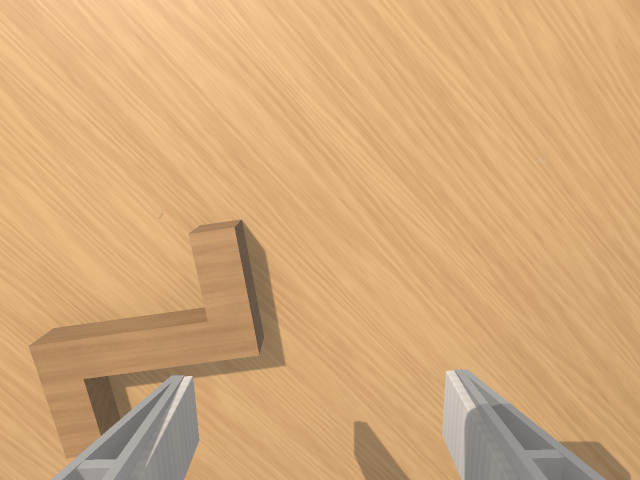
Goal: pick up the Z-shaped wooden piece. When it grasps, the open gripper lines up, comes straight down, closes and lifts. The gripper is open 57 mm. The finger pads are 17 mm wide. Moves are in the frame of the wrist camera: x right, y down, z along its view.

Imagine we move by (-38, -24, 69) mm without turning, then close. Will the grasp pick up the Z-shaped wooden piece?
Yes.

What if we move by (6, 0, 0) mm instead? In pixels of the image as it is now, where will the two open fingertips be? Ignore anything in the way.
(222, 408) and (468, 402)

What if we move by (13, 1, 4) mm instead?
(254, 407) and (490, 402)
